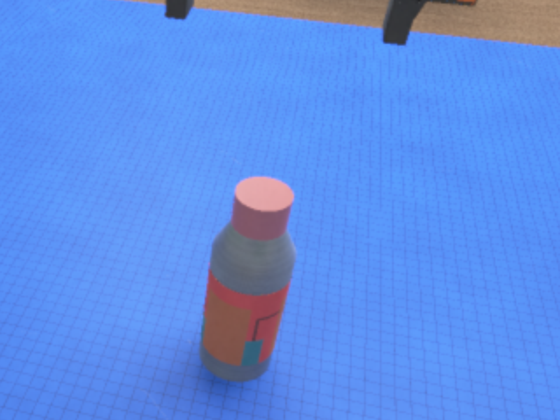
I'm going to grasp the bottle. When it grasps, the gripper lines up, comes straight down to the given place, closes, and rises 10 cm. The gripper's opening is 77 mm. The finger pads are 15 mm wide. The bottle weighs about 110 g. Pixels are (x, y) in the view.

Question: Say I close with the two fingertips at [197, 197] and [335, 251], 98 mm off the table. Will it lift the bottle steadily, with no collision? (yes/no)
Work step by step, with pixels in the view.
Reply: Way in: clear.
The fingers overlap it by 21 mm from their tips.
Width at the pads: 28 mm
Once gripped, the pads press on it about 15° from head-on.
Weight: about 110 g
Center of mass: [246, 292], 5 mm horizontally from the middle of where it's gripped
The pads can hold that.
Answer: yes
